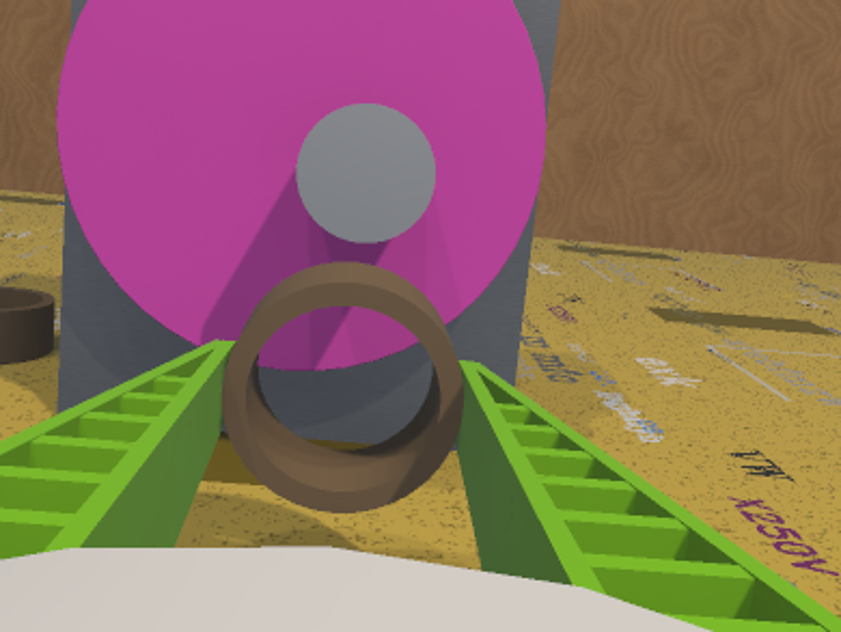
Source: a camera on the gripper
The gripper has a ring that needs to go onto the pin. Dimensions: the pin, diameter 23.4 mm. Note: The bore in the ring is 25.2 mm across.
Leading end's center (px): (345, 367)
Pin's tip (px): (366, 174)
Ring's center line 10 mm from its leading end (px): (344, 390)
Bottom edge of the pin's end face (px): (366, 243)
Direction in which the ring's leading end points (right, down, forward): [-0.03, -0.19, 0.98]

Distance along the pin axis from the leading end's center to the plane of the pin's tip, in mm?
Hard to tell from nearly end-on: about 19 to 36 mm. A look from the side would settle it.
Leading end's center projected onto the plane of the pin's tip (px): (349, 326)
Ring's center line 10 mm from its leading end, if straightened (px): (343, 388)

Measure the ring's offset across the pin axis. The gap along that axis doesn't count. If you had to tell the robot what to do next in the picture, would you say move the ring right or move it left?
I'd say move it right.

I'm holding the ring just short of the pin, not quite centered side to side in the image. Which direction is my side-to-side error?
Leftward.

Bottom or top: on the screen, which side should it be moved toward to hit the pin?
top

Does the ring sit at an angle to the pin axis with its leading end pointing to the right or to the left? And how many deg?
0.4 deg left
